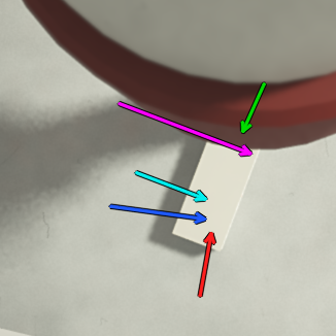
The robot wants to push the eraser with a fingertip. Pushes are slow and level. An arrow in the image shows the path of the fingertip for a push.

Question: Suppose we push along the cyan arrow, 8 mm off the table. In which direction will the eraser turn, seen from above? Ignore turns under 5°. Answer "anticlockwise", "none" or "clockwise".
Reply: anticlockwise
